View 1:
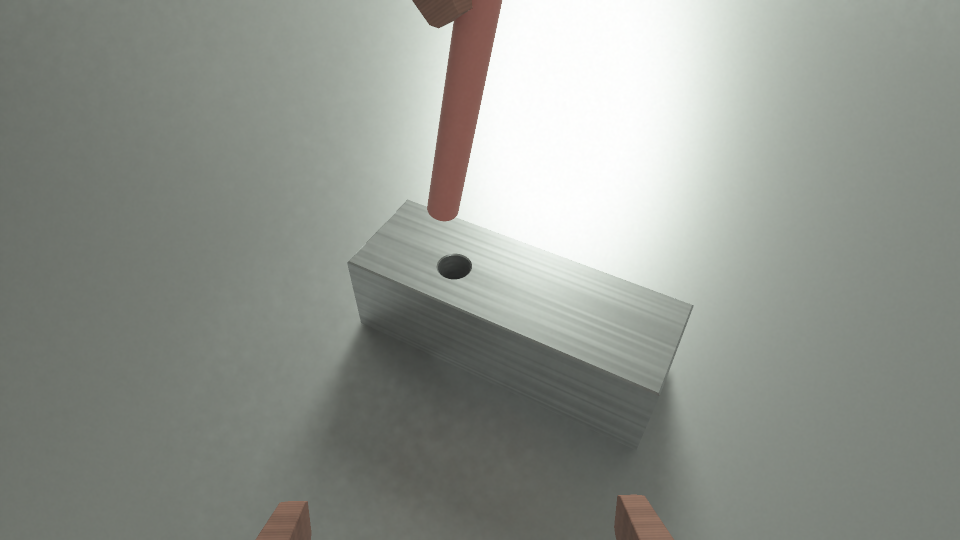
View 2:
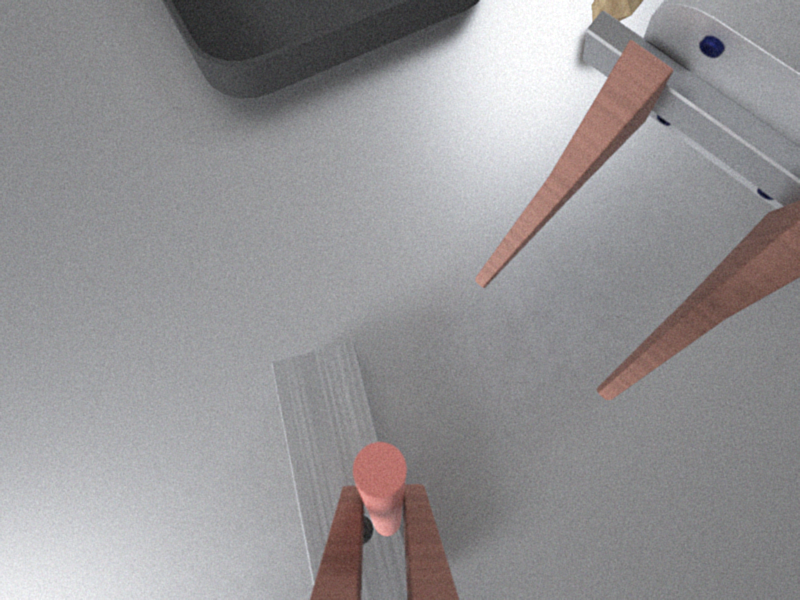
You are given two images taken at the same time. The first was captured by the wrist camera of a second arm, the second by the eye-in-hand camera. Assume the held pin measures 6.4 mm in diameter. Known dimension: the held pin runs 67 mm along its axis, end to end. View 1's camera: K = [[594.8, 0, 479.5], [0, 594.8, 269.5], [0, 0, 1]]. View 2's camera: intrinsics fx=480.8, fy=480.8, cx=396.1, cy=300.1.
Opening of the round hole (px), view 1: (454, 266)
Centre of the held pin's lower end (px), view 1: (442, 209)
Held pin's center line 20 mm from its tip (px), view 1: (456, 133)
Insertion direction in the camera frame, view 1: [0.00, 0.68, 0.73]
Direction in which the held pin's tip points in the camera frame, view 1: [-0.17, 0.58, 0.80]
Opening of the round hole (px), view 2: (359, 529)
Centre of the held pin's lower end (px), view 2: (387, 521)
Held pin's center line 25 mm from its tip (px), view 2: (385, 509)
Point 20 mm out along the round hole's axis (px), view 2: (356, 541)
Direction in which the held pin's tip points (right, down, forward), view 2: [0.00, 0.49, 0.87]
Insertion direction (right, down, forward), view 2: [-0.03, 0.31, 0.95]
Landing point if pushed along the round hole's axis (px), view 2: (386, 509)
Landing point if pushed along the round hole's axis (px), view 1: (447, 295)

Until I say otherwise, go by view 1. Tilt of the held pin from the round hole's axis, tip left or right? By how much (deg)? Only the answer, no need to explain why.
9° left

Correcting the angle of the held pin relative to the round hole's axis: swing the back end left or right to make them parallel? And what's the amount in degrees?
9° left

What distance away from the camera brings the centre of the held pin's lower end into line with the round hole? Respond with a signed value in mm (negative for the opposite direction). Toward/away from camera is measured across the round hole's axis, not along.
9.2

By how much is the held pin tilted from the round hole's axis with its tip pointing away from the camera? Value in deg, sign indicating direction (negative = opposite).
8

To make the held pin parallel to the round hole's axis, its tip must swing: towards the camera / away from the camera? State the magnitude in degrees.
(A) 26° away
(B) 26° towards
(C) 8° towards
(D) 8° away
C

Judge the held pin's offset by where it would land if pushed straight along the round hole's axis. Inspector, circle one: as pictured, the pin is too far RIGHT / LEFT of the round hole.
Left

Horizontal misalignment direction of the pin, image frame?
left

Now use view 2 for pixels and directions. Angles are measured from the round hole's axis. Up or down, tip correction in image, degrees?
Up 12°

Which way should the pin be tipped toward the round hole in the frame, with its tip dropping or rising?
rising

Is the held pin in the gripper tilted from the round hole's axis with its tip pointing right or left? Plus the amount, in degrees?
1° right
